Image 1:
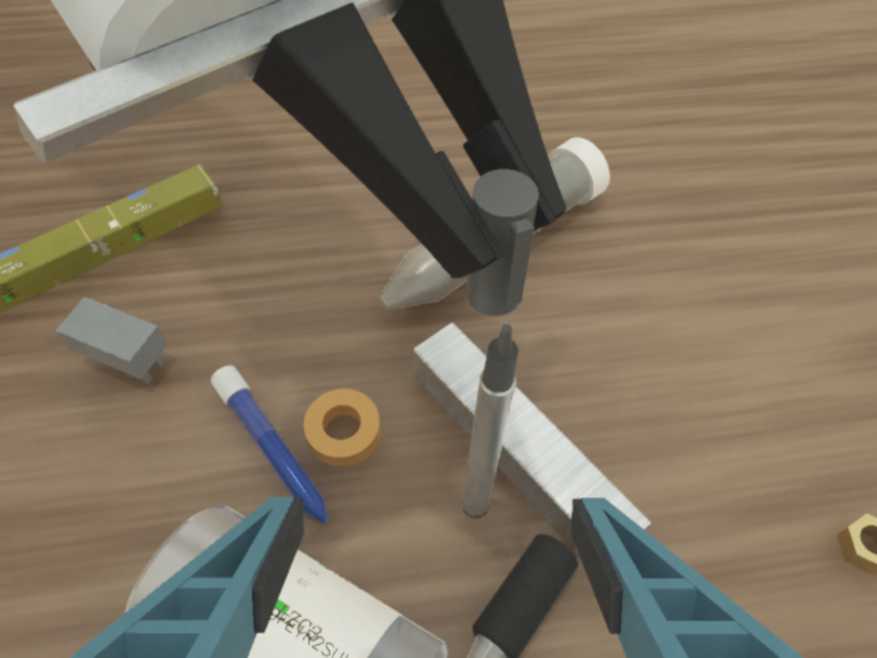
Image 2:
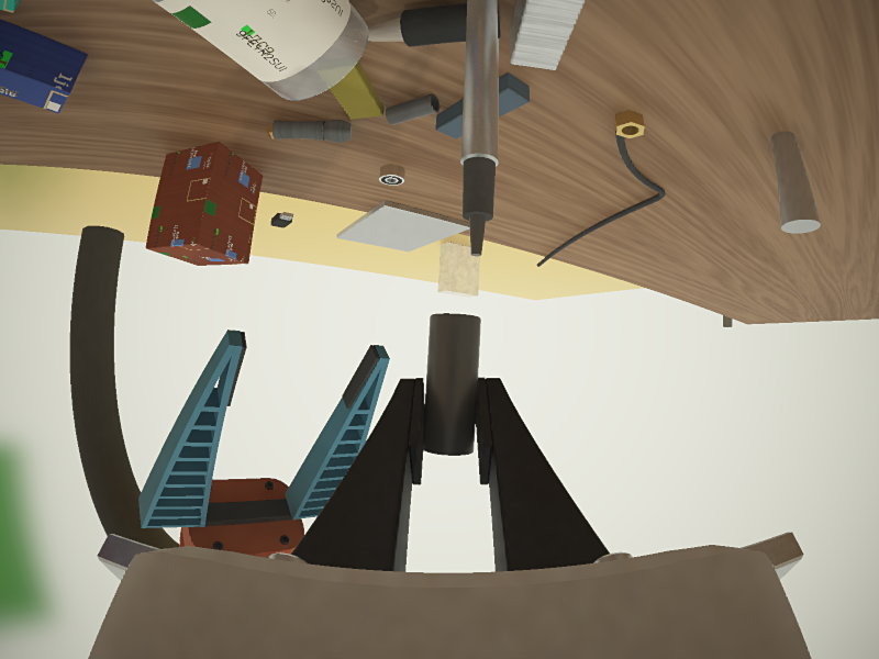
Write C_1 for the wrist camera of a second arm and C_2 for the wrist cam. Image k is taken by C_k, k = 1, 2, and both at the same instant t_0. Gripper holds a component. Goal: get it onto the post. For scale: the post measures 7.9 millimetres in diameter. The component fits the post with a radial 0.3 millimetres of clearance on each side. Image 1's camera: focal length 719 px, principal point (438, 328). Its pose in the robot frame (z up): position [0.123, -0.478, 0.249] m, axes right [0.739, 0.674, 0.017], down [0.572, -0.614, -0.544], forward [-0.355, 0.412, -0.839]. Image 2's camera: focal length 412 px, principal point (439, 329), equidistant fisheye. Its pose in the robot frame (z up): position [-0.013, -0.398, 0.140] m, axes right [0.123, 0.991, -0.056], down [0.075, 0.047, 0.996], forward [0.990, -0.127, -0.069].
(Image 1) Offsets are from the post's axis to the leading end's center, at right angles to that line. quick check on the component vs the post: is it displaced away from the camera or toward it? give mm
toward the camera, 2 mm

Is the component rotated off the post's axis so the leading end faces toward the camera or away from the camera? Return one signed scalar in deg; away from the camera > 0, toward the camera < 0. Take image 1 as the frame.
-1

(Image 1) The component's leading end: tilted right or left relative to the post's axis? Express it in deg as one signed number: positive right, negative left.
1
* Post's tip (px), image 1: (507, 328)
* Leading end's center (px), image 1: (493, 294)
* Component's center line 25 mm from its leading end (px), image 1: (503, 209)
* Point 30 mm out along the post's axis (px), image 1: (522, 240)
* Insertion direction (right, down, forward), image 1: [-0.02, 0.54, 0.84]
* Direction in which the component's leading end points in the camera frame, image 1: [-0.01, 0.55, 0.83]
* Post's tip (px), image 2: (476, 255)
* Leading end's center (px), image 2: (455, 316)
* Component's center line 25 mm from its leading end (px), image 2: (449, 432)
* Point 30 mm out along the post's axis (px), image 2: (469, 388)
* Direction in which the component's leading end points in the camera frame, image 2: [0.06, -0.99, 0.09]
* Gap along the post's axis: 0.014 m
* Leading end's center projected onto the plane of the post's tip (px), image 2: (458, 251)
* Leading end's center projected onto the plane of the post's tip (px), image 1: (488, 332)

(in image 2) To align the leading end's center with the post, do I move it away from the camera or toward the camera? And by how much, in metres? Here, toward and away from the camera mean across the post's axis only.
Away, 0.002 m

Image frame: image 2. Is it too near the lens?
Yes
